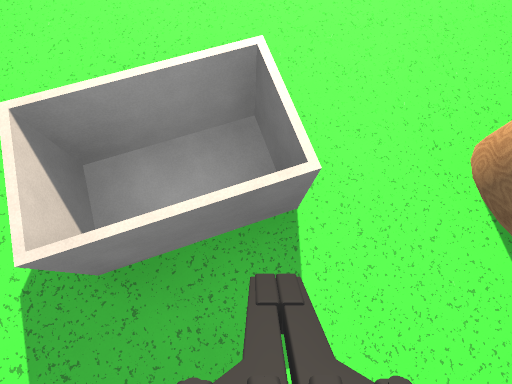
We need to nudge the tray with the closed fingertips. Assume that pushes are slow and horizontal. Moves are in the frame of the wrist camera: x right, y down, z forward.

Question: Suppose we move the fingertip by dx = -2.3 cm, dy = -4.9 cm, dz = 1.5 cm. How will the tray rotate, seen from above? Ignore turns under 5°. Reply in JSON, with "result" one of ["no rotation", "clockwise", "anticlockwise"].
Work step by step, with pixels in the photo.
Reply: The push goes from (275, 287) to (217, 159).
In the photo, it goes mostly up.
The center of mass is at (176, 169). Projected to the push's height, it's at (163, 147).
The push's line passes right of the center of mass.
Pushing up, right of the center of mass, turns it counterclockwise.
Answer: {"result": "anticlockwise"}

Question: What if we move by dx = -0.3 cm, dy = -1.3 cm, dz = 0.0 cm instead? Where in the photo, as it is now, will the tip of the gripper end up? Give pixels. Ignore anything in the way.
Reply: (267, 253)

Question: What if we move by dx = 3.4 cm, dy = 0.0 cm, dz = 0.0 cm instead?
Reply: (368, 287)
